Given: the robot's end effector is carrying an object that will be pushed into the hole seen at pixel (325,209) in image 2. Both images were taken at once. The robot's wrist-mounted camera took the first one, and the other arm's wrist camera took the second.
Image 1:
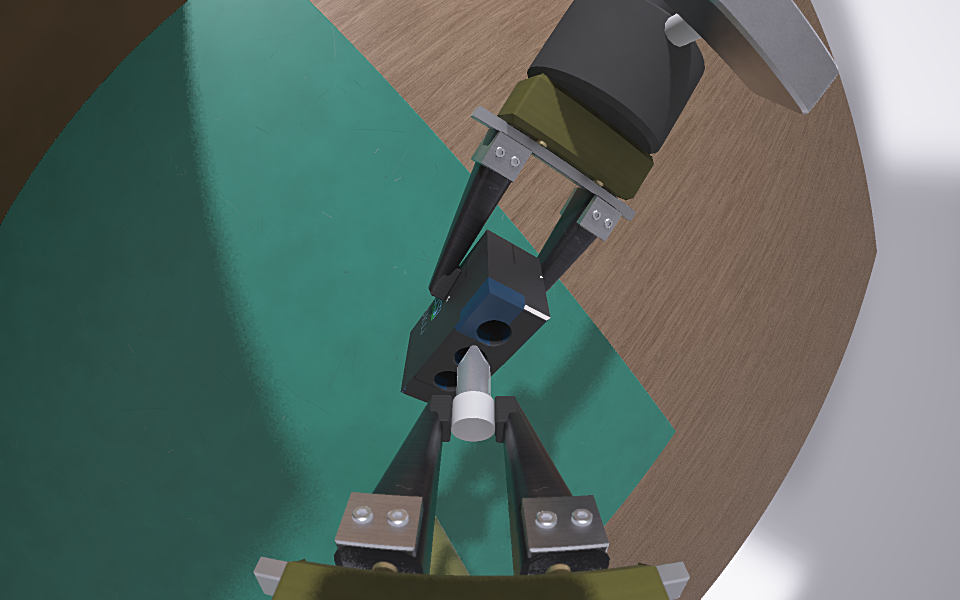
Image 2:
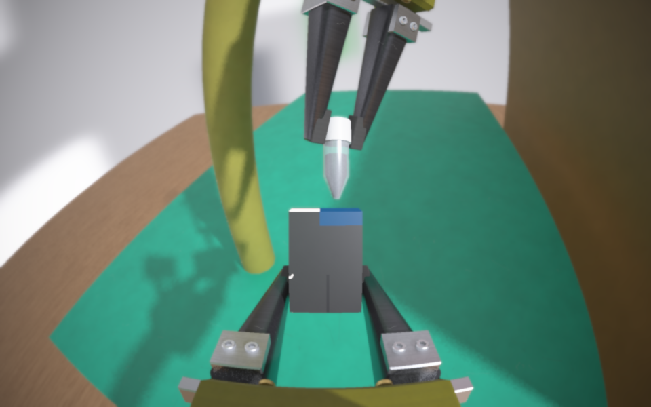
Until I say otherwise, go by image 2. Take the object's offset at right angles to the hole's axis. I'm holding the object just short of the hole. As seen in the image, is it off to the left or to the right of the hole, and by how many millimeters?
To the right, 5.1 mm
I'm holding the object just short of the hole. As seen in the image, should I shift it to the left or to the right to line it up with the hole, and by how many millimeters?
To the left, 5.1 mm
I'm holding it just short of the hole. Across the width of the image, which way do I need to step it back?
To the left.
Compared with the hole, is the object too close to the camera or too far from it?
Too far
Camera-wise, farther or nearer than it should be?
Farther
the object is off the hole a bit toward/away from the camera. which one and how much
away, 7.4 mm
